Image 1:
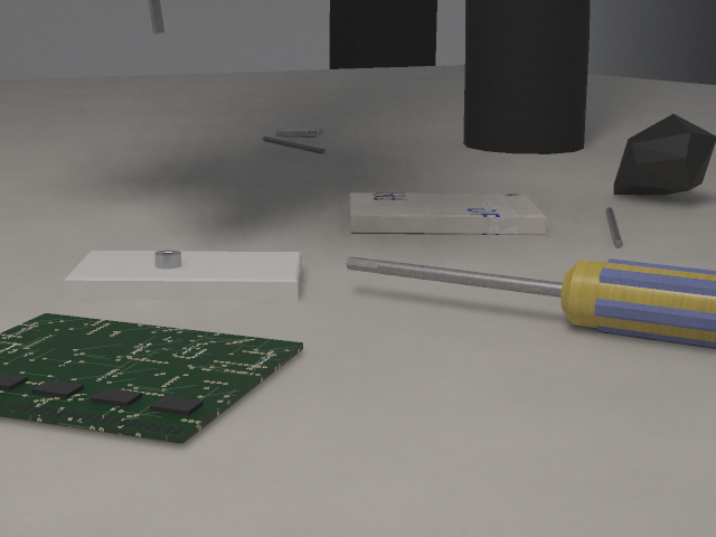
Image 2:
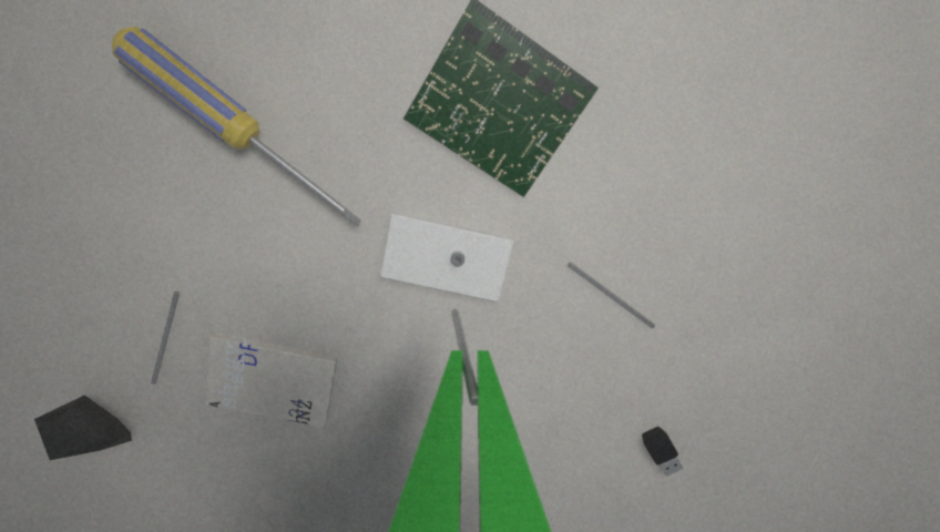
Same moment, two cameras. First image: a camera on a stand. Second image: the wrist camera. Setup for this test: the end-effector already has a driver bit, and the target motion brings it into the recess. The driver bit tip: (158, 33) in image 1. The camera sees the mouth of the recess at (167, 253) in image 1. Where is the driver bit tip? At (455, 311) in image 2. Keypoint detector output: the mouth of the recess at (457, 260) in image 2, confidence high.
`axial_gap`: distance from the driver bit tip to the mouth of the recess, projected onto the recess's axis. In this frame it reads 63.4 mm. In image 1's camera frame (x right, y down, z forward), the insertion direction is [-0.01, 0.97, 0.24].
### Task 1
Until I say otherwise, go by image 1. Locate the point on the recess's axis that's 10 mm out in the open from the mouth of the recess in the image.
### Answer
(166, 219)

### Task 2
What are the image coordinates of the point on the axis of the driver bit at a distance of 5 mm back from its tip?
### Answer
(156, 15)

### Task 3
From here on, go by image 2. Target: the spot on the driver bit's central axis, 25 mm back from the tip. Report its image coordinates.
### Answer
(461, 340)

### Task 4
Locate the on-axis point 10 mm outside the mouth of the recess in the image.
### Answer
(457, 266)

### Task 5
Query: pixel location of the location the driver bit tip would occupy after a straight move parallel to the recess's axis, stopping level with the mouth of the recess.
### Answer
(458, 262)

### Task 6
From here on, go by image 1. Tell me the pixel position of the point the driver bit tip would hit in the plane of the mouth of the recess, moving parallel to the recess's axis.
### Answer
(165, 252)

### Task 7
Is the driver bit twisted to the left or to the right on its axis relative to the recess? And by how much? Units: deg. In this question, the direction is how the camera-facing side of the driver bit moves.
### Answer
Can't tell exactly from this view: probably between 26 deg left and 19 deg right. I'd look again from closer, or from another side.

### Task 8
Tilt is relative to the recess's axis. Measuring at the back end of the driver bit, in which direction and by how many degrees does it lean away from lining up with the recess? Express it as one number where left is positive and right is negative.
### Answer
+7°

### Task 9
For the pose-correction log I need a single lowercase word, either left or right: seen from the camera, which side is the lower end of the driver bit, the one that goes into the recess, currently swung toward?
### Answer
right

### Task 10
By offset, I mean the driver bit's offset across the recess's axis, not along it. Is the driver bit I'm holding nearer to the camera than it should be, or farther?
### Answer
It's farther than it should be.
